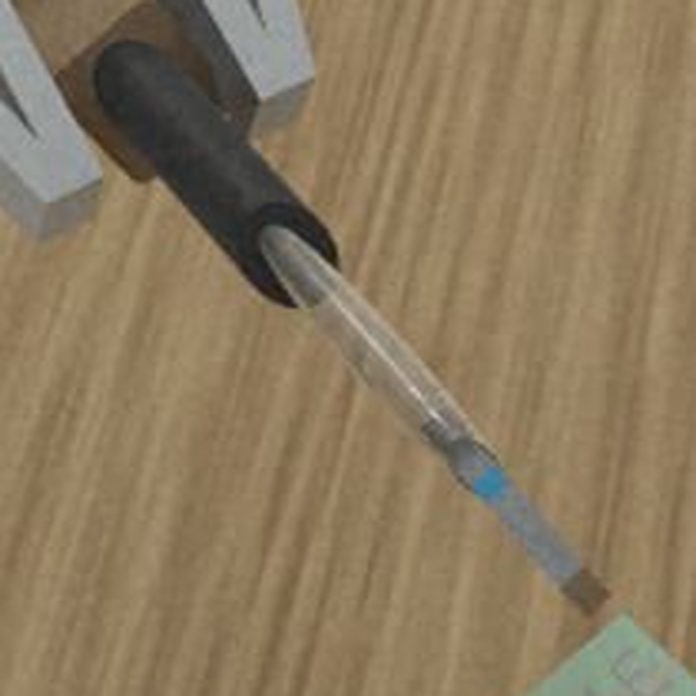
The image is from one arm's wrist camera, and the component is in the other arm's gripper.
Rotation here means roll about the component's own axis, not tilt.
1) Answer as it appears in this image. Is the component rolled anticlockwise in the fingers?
Yes
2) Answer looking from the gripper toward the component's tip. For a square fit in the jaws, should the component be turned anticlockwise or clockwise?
Anticlockwise
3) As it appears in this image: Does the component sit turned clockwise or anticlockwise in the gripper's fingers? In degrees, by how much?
22.9 degrees anticlockwise
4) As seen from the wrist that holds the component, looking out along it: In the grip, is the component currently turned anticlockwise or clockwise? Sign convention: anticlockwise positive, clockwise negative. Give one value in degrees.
-22.9
